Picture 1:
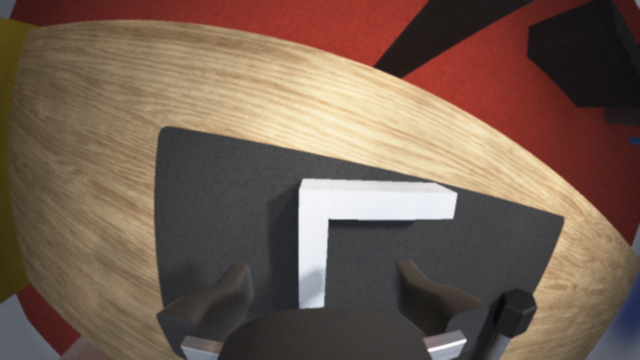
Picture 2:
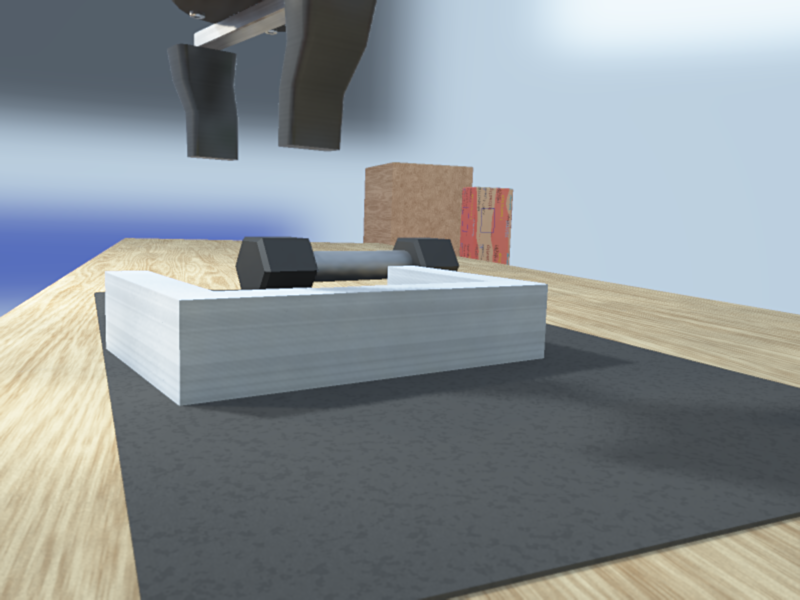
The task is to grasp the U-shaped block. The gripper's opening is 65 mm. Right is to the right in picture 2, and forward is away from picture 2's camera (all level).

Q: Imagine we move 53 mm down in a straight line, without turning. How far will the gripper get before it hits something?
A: All the way
